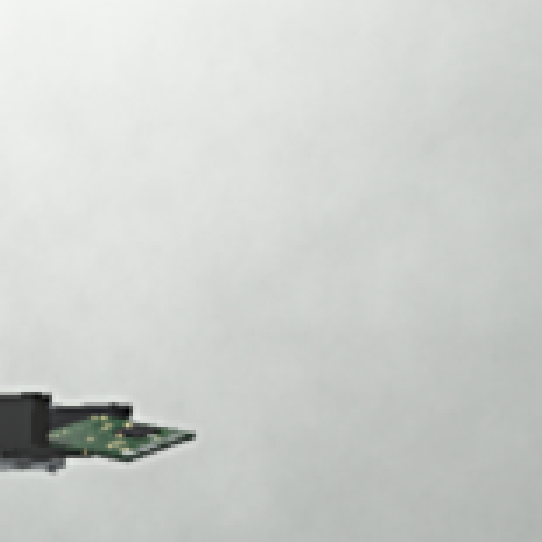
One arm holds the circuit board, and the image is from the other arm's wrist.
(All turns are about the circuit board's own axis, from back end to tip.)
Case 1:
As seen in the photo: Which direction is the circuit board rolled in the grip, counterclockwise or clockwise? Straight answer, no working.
counterclockwise

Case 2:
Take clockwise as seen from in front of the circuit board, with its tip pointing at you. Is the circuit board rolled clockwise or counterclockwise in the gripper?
counterclockwise

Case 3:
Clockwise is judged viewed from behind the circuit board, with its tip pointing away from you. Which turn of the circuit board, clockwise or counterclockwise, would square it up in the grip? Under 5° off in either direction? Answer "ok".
counterclockwise
